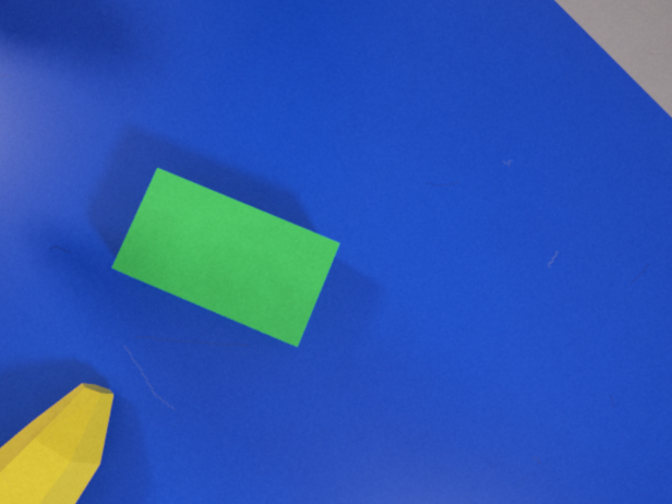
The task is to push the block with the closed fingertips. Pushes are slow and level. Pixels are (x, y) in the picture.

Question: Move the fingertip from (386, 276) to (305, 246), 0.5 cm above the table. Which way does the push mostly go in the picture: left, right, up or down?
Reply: left

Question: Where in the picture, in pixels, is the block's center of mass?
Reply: (227, 260)

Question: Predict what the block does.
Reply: It slides, and turns counterclockwise by about 10° (seen from above).
